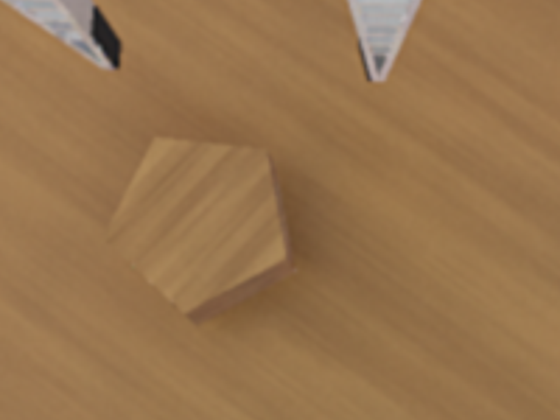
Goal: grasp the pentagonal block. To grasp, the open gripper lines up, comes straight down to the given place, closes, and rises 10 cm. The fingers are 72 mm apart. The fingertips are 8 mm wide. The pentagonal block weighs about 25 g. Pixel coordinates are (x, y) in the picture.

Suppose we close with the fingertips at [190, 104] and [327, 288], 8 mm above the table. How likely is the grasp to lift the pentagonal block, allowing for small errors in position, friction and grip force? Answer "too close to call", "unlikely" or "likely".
too close to call
